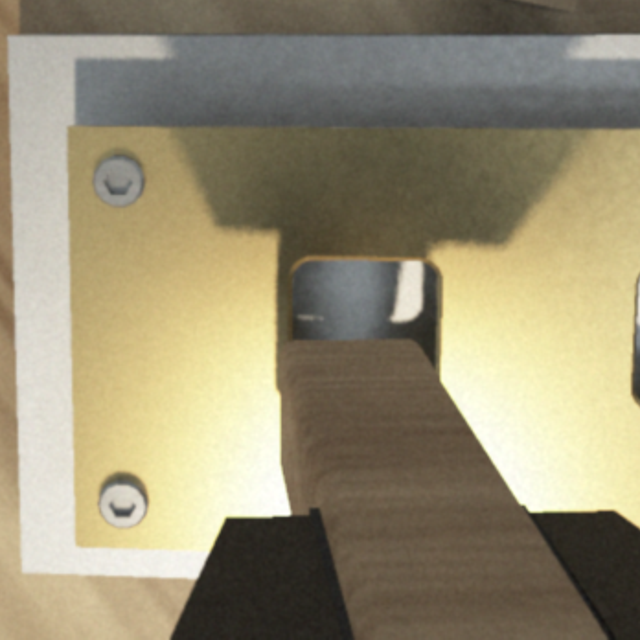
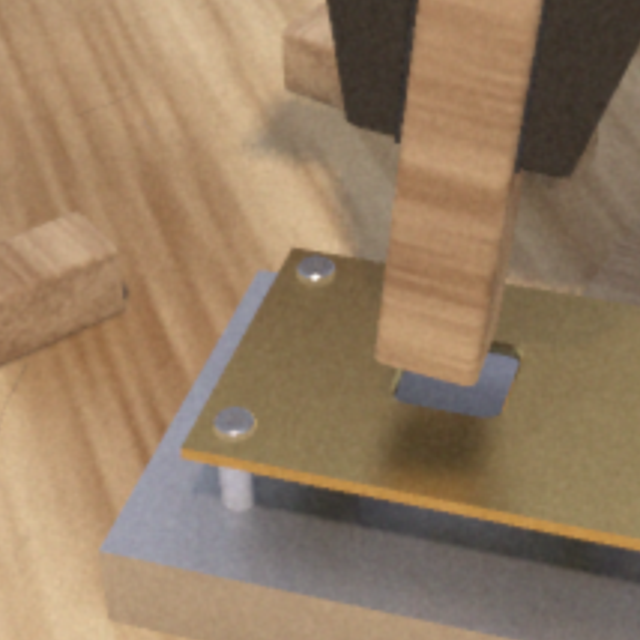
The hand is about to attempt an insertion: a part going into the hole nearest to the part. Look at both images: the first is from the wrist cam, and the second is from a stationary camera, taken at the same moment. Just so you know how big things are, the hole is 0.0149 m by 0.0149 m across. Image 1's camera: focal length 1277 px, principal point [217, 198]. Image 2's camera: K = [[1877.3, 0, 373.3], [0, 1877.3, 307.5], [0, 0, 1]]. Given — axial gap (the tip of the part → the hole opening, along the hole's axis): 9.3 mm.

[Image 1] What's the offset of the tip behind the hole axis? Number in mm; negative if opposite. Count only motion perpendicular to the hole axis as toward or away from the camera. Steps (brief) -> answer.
Image 1: tip at [350, 407], hole at [364, 332]
Image 2: tip at [436, 340], hole at [457, 372]
Let g be the gap along the axis, d the offset away from image 1's camera, and s the offset to the right in image 1
s ≈ -2.2 mm
In image 1 it looks 7.0 mm out along the axis: 0.25 g + 0.97 d + 0.03 s = 7.0
In image 2 it looks 4.1 mm out along the axis: 0.76 g - 0.64 d - 0.08 s = 4.1
Solving: g = 9.3 mm, d = 4.9 mm
Final answer: 4.9
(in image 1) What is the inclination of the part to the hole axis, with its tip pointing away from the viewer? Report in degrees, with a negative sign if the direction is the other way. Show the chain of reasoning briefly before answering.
If it were straight, the part would be seen about 18° from end-on
It's seen about 21° from end-on
Its rear end leans 21 - 18 = 3° away from the viewer, so its tip points toward the viewer
Final answer: -3
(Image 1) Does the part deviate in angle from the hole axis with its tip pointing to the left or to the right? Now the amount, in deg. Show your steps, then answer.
Tip at [350, 407]
30 mm back along its center line: [405, 546]
If it were straight, that would be at [359, 534]
The difference has a component of 44.5 px to the right
At about 13.64 px/mm, that's 44.5 / 13.64 = 3.3 mm
Its rear end leans asin(3.3 / 30) = 6° that way, so its tip points to the left
Final answer: 6° left
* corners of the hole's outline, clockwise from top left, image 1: [292, 260], [439, 262], [435, 403], [291, 400]
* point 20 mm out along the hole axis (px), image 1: [372, 389]
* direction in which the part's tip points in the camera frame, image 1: [-0.03, -0.18, 0.98]
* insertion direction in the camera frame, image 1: [0.08, -0.15, 0.99]
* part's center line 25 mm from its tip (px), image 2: [459, 191]
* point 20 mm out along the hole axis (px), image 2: [460, 254]
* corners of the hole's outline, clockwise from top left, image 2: [419, 329], [523, 348], [498, 417], [389, 397]
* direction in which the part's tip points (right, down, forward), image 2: [-0.09, 0.74, 0.67]
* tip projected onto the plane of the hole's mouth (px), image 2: [436, 394]
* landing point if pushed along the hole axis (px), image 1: [348, 380]
